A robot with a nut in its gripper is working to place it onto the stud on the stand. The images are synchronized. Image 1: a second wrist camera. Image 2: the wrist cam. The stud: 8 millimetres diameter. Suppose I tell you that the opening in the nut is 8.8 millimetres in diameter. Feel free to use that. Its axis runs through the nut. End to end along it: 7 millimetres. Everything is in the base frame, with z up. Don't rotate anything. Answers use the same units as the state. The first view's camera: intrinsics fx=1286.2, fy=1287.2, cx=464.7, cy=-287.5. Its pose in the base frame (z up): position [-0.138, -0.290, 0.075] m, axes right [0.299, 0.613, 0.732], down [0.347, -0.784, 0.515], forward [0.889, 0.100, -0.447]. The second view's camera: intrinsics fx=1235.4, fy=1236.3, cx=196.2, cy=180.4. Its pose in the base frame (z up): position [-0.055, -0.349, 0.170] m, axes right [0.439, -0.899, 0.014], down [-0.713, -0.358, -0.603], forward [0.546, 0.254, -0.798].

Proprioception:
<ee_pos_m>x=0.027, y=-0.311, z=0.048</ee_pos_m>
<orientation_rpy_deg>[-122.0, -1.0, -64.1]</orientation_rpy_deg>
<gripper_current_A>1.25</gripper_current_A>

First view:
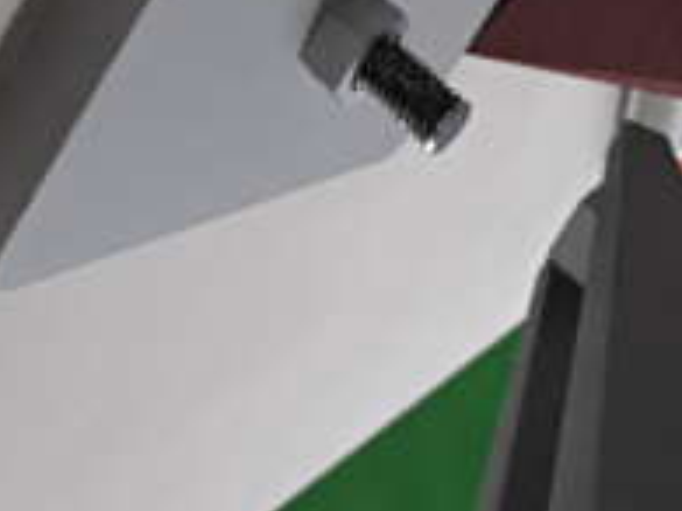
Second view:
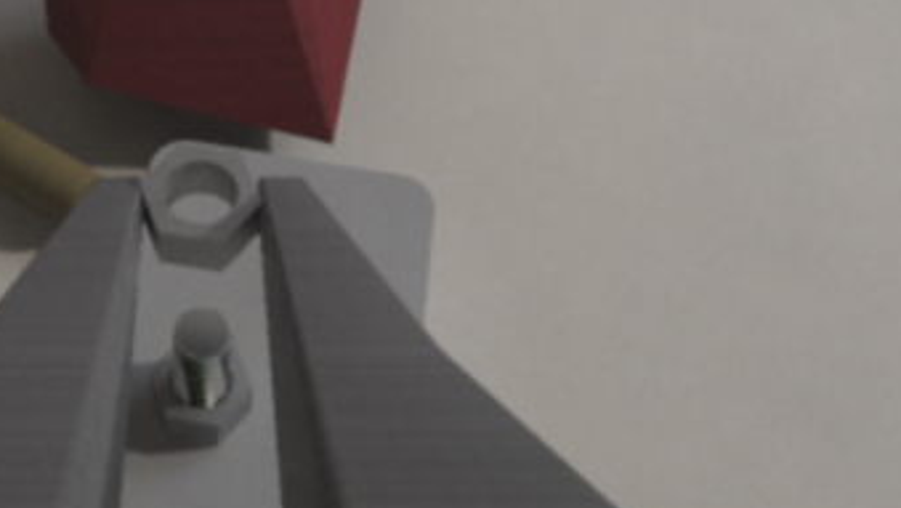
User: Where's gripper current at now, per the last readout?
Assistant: 1.25 A
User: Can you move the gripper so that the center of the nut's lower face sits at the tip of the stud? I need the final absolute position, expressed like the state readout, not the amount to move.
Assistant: x=0.023, y=-0.314, z=0.030
